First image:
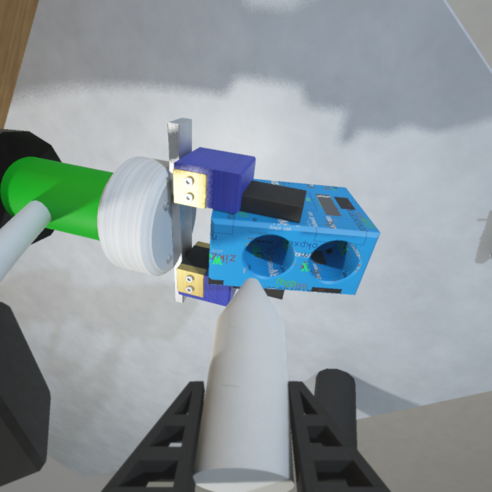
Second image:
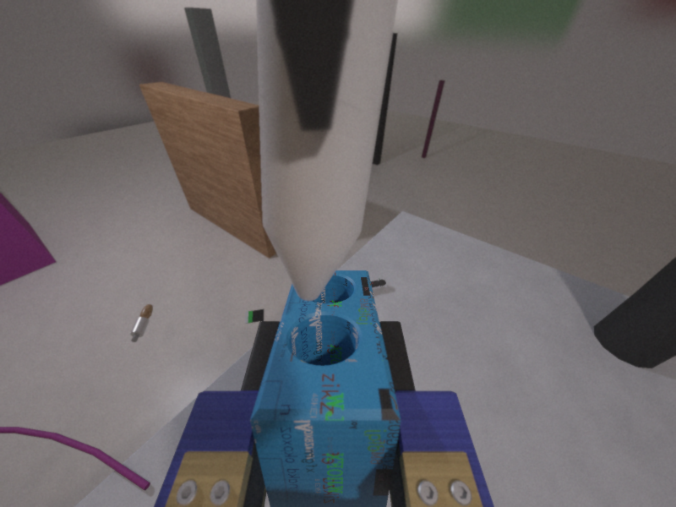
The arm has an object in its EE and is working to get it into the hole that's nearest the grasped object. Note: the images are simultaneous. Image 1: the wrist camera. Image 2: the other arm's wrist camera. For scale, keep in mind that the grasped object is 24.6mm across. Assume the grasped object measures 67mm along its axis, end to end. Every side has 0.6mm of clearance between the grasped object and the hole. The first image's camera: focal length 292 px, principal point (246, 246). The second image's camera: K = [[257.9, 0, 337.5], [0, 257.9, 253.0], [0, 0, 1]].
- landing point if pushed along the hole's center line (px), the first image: (250, 250)
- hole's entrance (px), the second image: (324, 335)
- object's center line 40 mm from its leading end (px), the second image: (318, 149)
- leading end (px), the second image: (308, 294)
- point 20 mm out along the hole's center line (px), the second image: (323, 289)
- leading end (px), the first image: (251, 283)

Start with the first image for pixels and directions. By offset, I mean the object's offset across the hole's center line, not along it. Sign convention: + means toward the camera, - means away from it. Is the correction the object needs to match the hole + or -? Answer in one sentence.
The correction is -.

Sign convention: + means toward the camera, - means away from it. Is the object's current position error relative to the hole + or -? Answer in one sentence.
The error is +.

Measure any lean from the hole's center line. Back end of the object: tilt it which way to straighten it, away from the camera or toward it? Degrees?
Toward the camera, 6°

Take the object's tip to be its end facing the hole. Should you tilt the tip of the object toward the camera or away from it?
away
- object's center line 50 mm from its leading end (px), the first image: (246, 410)
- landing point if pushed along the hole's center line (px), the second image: (312, 355)
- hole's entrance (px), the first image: (269, 257)
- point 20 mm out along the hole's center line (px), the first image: (272, 284)

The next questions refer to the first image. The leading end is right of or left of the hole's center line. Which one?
left

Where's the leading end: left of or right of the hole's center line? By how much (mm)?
left, 8.9 mm
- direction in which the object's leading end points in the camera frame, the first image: [0.05, -0.63, 0.78]
